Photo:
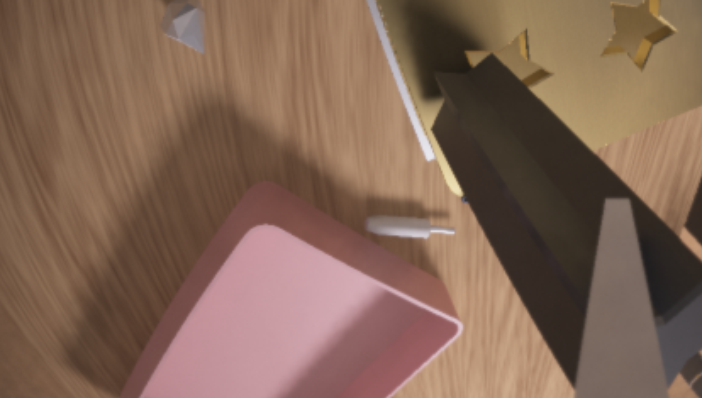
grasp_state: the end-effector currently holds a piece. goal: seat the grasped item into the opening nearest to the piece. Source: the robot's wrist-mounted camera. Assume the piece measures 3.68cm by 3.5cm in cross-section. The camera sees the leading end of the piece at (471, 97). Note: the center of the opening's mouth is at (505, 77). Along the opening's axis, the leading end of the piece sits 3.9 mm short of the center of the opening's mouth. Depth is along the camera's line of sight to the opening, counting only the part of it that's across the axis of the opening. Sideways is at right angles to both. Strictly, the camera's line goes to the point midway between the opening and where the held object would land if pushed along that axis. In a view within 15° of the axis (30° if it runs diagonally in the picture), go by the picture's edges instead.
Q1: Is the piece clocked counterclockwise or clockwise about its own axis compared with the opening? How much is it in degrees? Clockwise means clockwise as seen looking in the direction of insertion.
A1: Clockwise, 3 deg

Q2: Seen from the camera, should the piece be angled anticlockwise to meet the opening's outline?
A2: Yes

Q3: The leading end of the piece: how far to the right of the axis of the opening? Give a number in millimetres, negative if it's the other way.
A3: -15.2

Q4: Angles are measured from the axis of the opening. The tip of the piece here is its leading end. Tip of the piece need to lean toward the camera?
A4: Yes

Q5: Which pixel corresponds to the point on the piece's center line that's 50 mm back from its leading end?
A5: (516, 158)

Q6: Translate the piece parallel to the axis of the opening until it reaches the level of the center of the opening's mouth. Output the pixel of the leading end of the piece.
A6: (468, 93)

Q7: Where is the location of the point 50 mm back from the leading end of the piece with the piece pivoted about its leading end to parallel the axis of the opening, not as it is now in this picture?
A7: (517, 168)

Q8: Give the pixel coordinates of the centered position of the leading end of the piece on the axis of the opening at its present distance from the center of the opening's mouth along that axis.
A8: (509, 81)

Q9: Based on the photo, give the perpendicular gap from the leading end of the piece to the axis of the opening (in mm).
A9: 15.9 mm
